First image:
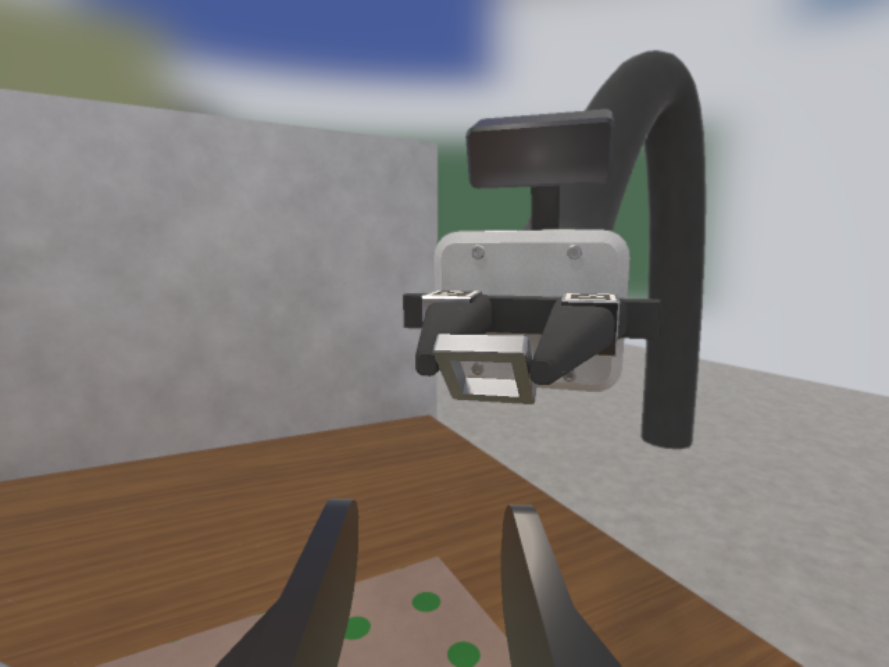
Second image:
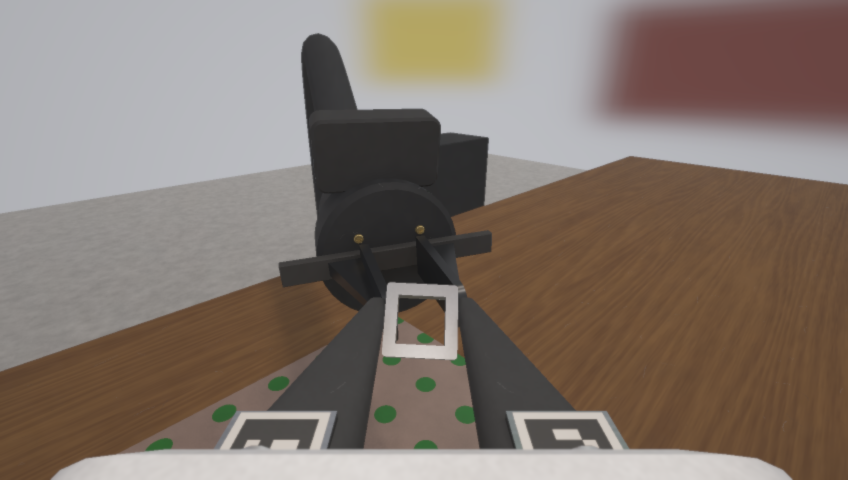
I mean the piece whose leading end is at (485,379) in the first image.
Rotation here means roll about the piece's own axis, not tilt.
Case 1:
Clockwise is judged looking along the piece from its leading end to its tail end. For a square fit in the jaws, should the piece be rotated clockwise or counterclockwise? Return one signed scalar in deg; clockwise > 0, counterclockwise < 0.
+3

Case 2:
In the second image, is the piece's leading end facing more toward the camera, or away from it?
away

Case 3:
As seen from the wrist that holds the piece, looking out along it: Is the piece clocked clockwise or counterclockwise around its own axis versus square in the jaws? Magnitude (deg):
clockwise, 3 deg
